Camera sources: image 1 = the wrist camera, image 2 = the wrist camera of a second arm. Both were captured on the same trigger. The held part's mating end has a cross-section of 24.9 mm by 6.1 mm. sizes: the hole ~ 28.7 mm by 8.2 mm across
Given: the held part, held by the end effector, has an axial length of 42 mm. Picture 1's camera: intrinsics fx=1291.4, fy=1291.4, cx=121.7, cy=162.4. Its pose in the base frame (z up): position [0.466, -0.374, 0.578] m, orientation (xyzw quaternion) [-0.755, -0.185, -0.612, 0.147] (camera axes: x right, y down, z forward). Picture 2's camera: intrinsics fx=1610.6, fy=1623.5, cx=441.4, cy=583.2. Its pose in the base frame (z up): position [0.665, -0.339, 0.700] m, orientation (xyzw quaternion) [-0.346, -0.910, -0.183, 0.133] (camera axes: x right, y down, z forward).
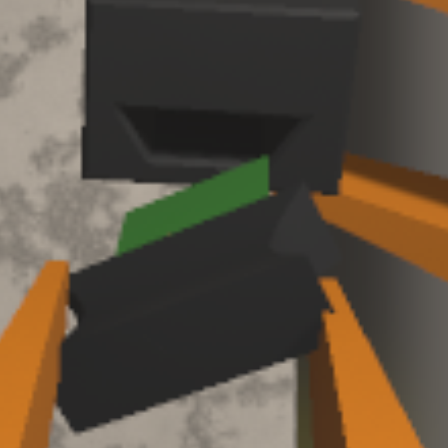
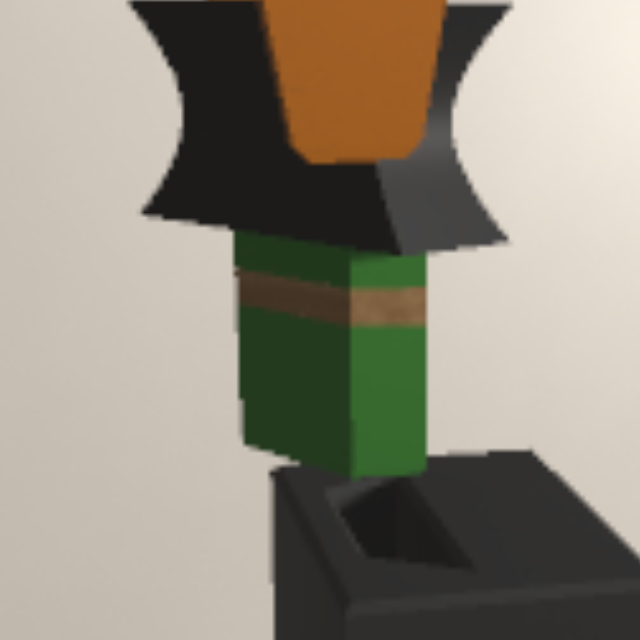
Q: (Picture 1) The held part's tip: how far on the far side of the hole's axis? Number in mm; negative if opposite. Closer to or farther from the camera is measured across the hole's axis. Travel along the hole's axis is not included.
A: 7.1
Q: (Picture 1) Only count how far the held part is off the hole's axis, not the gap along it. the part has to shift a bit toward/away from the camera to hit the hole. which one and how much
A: toward, 7.1 mm
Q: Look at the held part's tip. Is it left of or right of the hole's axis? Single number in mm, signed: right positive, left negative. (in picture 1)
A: -0.5
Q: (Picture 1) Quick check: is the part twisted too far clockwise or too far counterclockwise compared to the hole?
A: counterclockwise
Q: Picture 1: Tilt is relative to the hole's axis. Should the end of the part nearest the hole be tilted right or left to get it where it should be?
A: left
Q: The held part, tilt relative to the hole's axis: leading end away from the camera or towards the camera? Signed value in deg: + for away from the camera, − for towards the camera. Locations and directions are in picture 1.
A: 0
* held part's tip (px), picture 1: (204, 198)
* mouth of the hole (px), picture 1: (209, 139)
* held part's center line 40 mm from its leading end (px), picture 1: (186, 339)
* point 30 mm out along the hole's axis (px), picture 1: (207, 228)
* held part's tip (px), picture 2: (319, 456)
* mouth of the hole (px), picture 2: (388, 518)
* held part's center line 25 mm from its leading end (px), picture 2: (313, 197)
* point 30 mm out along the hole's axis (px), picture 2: (390, 219)
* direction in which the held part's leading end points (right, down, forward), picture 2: [0.00, 0.94, 0.33]
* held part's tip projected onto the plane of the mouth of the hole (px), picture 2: (319, 522)
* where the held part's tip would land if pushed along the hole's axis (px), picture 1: (205, 179)
